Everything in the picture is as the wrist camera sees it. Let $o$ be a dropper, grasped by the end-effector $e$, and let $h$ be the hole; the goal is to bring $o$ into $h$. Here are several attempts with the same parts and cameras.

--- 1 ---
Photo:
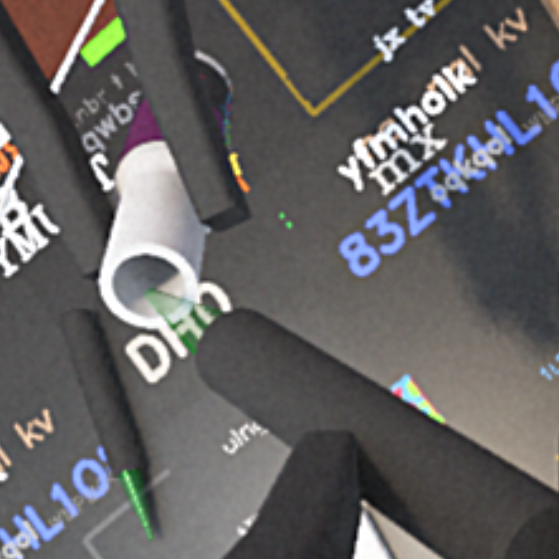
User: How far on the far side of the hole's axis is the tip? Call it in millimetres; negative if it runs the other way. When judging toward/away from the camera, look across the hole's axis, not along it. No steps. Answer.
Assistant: -1.4

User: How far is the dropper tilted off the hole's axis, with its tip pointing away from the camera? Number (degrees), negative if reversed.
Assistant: 18.0

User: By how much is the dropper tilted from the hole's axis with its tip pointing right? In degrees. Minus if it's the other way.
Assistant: -27.2
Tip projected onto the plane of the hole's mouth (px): [153, 280]
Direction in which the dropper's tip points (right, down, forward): [-0.62, -0.39, 0.68]

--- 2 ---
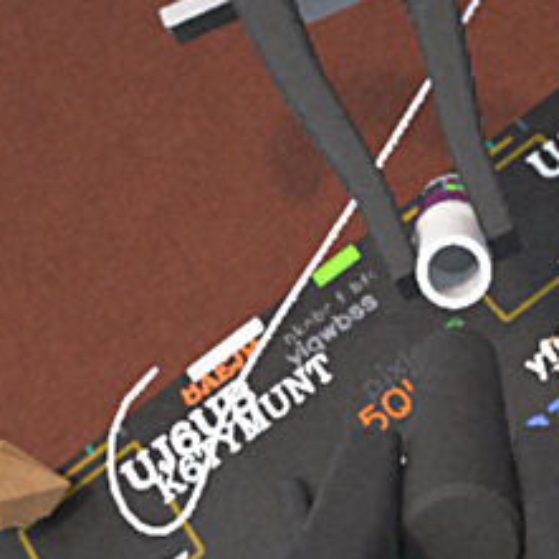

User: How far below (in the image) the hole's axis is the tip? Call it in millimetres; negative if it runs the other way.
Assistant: 0.0

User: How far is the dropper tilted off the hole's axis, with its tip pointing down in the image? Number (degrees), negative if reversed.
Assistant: 0.0

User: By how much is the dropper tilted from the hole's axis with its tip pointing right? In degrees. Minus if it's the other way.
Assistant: 0.0
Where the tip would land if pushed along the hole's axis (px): [453, 271]
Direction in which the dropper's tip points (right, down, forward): [-0.02, -0.35, 0.94]

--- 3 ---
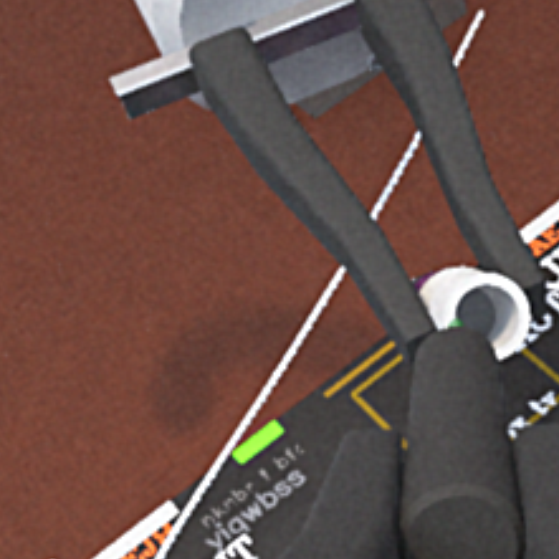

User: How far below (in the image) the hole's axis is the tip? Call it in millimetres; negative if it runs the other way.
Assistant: 1.0

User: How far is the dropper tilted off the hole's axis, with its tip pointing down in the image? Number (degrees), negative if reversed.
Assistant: -12.4

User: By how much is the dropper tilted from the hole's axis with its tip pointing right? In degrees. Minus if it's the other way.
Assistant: 6.6
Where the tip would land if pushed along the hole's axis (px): [453, 323]
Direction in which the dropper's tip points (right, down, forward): [-0.02, -0.35, 0.94]

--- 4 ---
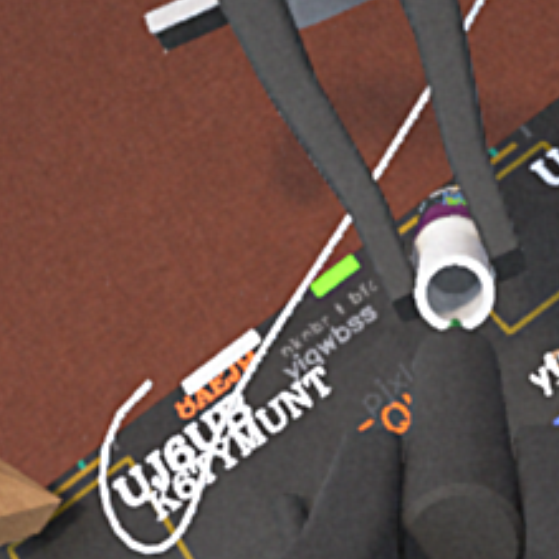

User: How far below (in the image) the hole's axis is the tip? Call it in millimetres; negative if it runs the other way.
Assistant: -1.1

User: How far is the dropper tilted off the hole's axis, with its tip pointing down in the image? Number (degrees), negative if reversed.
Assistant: -0.1

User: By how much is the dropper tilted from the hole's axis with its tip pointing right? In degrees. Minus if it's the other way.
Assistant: -0.1
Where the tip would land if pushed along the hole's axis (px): [454, 288]
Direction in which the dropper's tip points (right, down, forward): [-0.02, -0.35, 0.94]

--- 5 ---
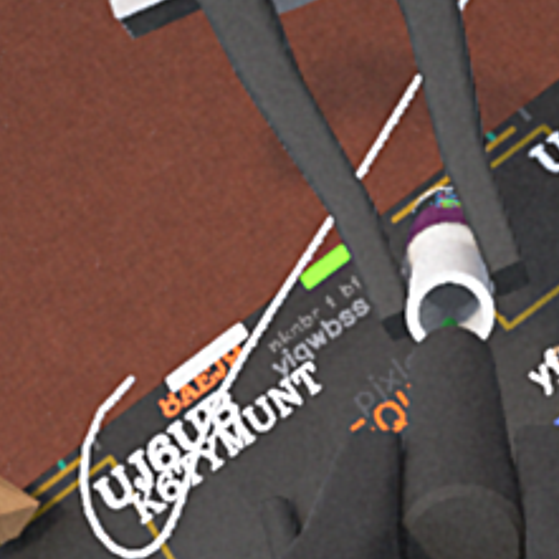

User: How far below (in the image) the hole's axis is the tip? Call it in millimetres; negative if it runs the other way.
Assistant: 0.0

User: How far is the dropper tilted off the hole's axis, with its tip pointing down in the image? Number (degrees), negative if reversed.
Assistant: 1.1

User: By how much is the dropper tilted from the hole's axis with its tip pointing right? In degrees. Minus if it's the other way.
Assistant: -0.6
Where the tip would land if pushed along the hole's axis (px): [449, 314]
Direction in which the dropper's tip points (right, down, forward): [-0.03, -0.35, 0.93]
